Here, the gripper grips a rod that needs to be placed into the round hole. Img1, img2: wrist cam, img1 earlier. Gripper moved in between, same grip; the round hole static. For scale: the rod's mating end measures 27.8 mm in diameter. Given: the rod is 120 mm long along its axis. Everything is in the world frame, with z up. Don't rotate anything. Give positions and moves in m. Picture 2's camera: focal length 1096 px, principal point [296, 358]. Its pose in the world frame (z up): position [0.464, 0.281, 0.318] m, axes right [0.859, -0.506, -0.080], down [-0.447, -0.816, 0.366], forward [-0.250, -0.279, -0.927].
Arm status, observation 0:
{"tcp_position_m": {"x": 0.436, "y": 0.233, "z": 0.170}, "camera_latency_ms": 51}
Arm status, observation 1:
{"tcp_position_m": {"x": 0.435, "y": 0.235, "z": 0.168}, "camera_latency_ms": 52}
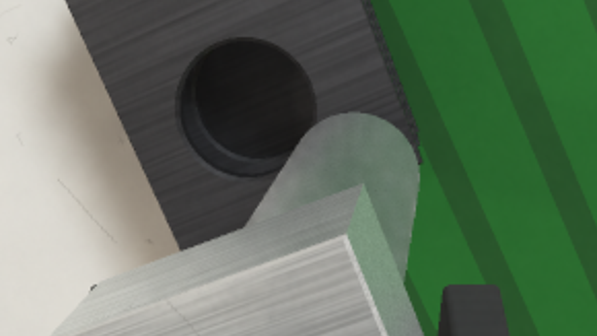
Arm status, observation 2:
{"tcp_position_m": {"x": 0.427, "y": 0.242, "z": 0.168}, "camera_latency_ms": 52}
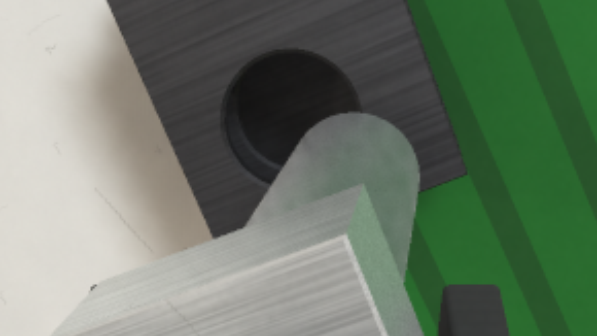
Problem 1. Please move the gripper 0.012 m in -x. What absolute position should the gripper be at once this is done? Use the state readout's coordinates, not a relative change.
{"x": 0.415, "y": 0.242, "z": 0.168}
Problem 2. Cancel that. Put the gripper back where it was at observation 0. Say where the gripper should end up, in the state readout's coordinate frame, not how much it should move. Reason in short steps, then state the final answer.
Now at {"x": 0.427, "y": 0.242, "z": 0.168}
Move by {"x": 0.009, "y": -0.009, "z": 0.002}
x: 0.427 + 0.009 = 0.436
y: 0.242 - 0.009 = 0.233
z: 0.168 + 0.002 = 0.170
So: {"x": 0.436, "y": 0.233, "z": 0.170}
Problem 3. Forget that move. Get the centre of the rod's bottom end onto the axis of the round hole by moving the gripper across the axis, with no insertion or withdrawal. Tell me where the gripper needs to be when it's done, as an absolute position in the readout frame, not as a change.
{"x": 0.419, "y": 0.257, "z": 0.168}
